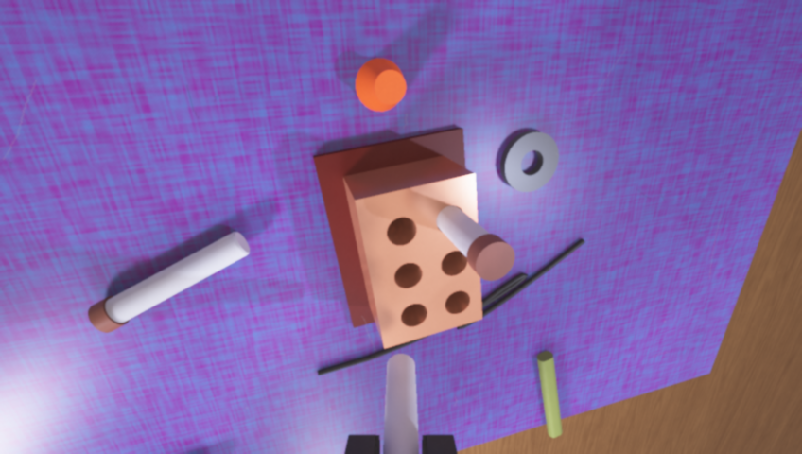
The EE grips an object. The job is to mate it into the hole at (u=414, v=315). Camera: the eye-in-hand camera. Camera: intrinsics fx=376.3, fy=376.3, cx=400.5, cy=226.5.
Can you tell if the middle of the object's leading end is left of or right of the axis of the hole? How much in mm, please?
13.9 mm left
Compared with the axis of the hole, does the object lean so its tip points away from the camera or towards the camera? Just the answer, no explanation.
away
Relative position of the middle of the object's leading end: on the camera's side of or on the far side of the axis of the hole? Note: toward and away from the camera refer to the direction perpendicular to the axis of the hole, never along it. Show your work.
Tip at (401, 363), hole at (414, 315)
Gap along the axis ≈ 14.5 mm
Pushed straight in, it lands at (392, 341)
Its miss has a component of 14.6 px away from the camera
Scale that way ≈ 1.69 px/mm
Offset = 14.6 / 1.69 = 8.6 mm
Final answer: far side
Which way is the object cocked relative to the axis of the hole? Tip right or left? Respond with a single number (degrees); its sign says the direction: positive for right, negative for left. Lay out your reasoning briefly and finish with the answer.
Tip at (401, 363)
30 mm back along its center line: (401, 424)
If it were straight, that would be at (423, 422)
The difference has a component of 21.3 px left
At about 2.85 px/mm, that's 21.3 / 2.85 = 7.5 mm
Its rear end leans asin(7.5 / 30) = 14° that way, so its tip points right
Final answer: 14
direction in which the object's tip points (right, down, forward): [0.00, -0.38, 0.92]
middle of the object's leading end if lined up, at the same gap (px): (424, 335)
